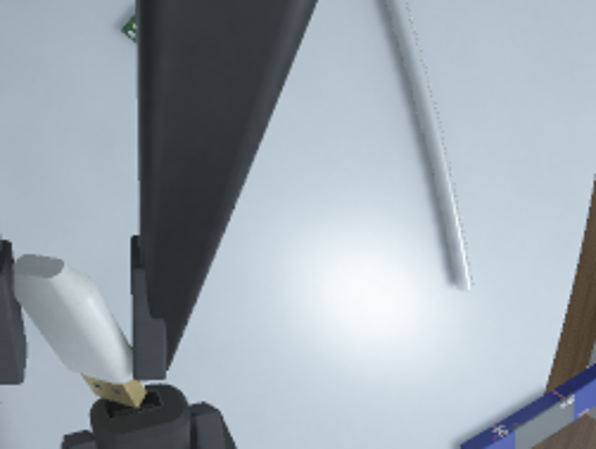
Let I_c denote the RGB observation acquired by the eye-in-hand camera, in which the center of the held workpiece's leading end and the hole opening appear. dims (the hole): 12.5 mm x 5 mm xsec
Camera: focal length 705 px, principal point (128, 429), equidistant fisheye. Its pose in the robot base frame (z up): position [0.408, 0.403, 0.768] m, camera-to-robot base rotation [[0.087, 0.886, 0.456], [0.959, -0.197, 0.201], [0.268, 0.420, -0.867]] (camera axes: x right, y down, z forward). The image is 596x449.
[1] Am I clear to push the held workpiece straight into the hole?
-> Not yet. Swing the held workpiece's rear end 17° right and 8° farther from the camera, pivoting on its tip. Turn it 47° counterclockwise, as seen from its rear end. Move the held workpiece 2.6 mm right and 0.7 mm closer to the camera. Then slide it straight in.
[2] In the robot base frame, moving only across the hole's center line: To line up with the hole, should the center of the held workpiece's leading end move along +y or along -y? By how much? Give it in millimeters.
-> +y, 2.4 mm
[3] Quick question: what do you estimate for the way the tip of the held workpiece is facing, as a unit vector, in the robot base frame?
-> [0.83, 0.38, -0.40]
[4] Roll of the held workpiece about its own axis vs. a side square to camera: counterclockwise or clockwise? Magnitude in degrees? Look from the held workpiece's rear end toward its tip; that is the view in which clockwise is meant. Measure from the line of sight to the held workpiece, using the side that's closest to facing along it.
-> Counterclockwise, 34°
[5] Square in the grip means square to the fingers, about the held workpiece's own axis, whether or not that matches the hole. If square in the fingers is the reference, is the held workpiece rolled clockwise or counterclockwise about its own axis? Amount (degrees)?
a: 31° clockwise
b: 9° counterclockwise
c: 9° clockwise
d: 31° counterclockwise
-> a
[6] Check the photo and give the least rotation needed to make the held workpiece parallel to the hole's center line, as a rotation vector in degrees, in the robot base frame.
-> [-7, -3, -17]
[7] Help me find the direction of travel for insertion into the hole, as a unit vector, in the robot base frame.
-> [0.92, 0.07, -0.38]
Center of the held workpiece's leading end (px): (120, 394)
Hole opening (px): (132, 404)
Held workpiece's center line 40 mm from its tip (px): (47, 279)
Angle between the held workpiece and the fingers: 20°
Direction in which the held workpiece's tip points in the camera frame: [0.33, 0.49, 0.81]
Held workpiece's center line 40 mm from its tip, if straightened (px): (109, 249)
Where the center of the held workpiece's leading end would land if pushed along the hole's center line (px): (121, 402)
